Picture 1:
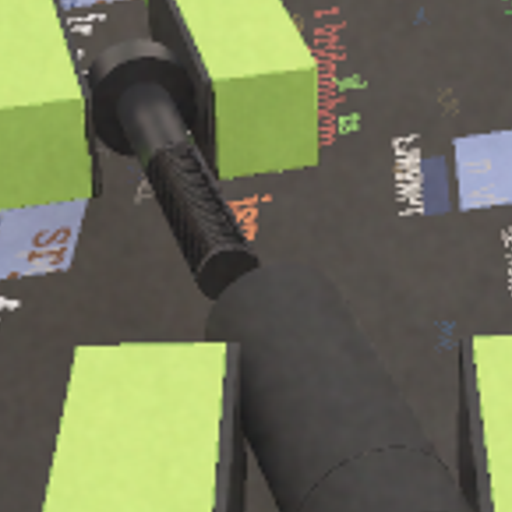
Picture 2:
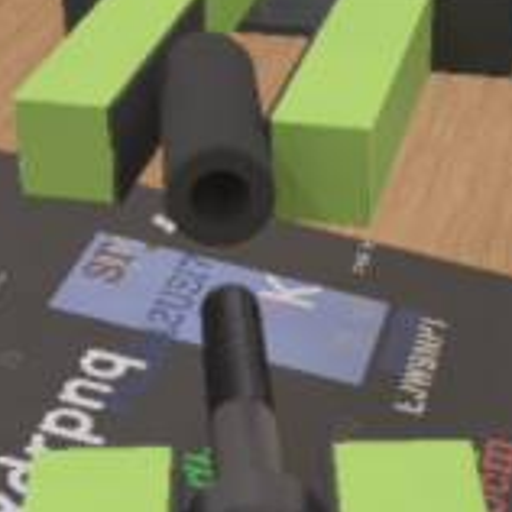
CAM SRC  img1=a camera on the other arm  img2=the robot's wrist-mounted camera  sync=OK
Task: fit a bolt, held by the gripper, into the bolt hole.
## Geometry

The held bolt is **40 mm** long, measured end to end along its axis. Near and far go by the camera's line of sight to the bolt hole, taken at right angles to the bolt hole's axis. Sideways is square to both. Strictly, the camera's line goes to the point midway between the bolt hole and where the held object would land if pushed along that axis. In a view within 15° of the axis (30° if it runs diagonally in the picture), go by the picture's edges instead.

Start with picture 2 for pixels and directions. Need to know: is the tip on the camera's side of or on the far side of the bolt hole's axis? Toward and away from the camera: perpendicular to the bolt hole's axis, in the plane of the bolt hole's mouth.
Far side
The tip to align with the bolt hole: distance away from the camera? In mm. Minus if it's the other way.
-4
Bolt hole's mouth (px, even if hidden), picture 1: [275, 323]
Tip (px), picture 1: [229, 275]
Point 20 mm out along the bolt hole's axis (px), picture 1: [213, 206]
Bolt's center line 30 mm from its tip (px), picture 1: [154, 127]
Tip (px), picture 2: [229, 307]
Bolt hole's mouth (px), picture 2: [220, 198]
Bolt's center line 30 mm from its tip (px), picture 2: [249, 492]
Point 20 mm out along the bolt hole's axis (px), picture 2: [230, 294]
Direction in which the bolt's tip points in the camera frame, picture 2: [-0.09, -0.58, 0.81]
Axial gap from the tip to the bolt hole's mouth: 15 mm
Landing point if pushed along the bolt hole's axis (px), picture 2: [222, 235]
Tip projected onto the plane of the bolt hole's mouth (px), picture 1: [277, 368]
